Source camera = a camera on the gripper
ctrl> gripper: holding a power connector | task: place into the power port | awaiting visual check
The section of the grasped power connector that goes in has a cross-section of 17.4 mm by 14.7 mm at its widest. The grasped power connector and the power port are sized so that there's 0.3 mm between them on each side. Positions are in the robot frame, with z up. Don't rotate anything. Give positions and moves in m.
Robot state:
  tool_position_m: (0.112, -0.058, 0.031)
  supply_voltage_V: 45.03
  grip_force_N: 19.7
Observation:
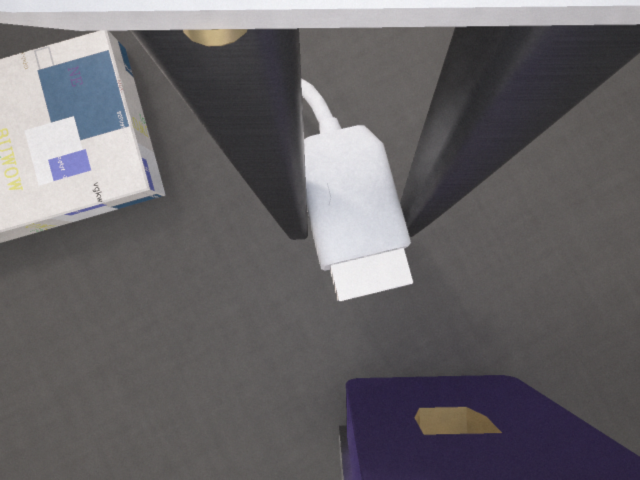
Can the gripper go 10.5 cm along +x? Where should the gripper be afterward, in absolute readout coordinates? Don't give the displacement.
(0.217, -0.058, 0.031)
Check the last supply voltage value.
45.03 V
